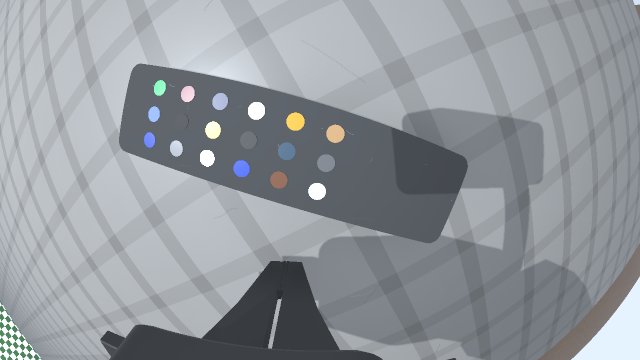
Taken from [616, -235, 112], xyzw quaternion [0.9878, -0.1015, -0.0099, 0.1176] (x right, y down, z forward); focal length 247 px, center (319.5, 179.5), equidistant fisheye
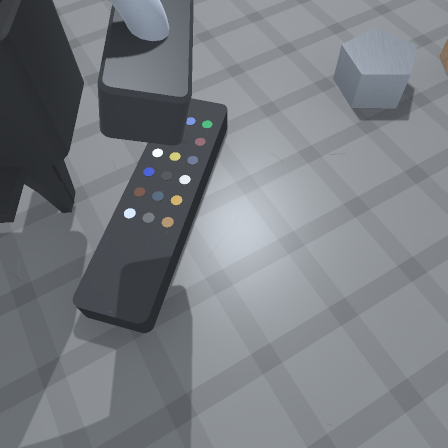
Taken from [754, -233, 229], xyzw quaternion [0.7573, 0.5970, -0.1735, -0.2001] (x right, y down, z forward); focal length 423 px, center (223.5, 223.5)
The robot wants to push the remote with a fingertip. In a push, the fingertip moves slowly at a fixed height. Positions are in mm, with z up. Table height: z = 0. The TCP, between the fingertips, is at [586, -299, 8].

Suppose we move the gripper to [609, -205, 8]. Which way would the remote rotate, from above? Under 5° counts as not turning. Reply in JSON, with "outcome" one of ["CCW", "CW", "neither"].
{"outcome": "CCW"}
